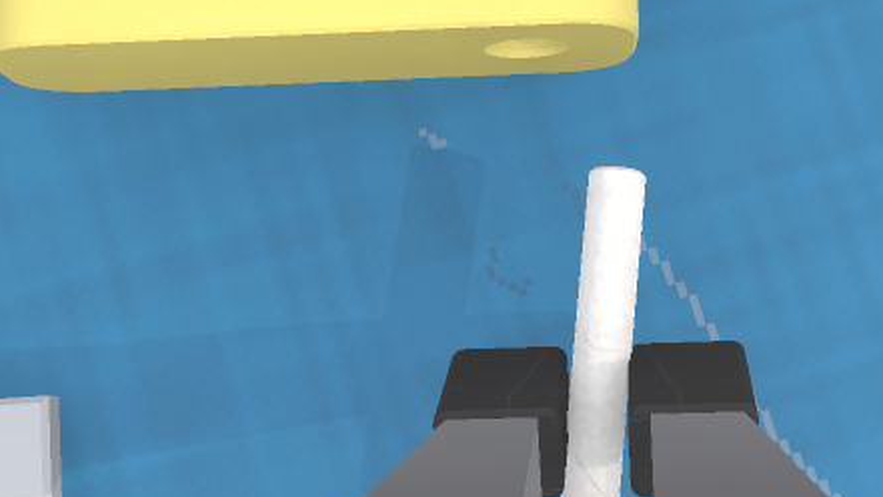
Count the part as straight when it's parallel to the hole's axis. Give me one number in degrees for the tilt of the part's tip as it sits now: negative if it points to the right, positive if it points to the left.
-8°

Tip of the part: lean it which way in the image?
Left

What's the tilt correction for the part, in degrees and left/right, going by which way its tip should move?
8° left

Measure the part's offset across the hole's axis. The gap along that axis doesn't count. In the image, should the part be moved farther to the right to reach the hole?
No

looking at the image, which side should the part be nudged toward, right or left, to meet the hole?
left

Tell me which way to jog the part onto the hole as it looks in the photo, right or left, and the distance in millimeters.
Left, 7.1 millimeters
